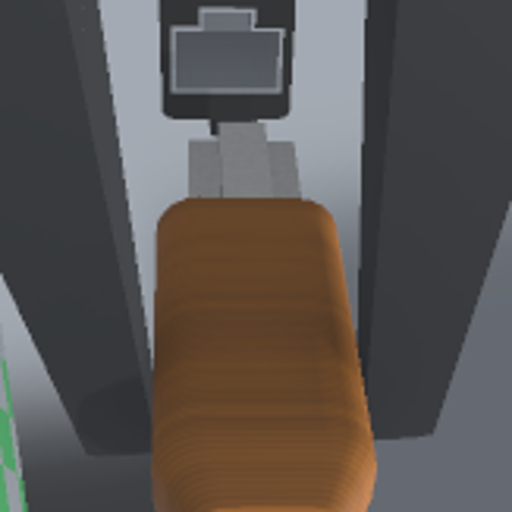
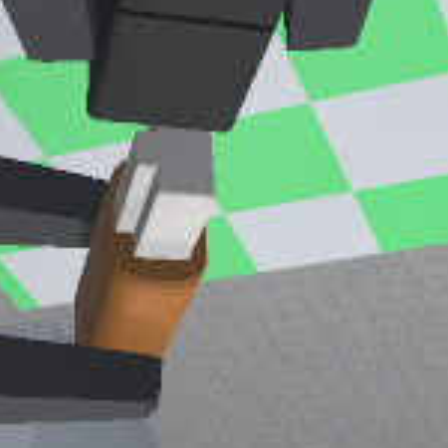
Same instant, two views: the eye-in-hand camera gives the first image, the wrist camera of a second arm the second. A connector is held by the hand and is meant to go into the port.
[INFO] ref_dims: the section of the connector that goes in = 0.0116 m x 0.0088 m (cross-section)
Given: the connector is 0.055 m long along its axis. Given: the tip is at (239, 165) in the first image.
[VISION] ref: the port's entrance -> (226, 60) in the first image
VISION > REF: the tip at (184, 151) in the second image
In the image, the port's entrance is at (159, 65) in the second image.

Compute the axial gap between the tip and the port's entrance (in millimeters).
13.6
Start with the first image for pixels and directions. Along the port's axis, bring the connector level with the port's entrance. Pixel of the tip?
(235, 104)
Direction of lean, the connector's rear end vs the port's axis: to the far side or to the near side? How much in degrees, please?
0°
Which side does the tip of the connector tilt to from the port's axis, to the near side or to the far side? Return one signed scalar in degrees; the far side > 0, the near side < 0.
0
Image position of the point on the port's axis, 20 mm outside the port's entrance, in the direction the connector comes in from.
(233, 151)
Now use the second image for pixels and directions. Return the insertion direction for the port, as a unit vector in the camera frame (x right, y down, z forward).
[0.20, -0.61, -0.76]
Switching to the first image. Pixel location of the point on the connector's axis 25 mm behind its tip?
(250, 305)
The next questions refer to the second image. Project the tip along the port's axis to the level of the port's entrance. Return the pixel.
(212, 79)
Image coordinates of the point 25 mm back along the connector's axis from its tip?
(144, 255)
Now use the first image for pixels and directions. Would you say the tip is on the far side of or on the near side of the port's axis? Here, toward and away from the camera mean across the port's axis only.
far side
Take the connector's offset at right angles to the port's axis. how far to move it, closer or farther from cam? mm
closer, 5.7 mm
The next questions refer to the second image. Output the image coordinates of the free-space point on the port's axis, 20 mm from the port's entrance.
(126, 168)
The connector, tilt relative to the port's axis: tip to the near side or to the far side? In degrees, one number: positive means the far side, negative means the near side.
0
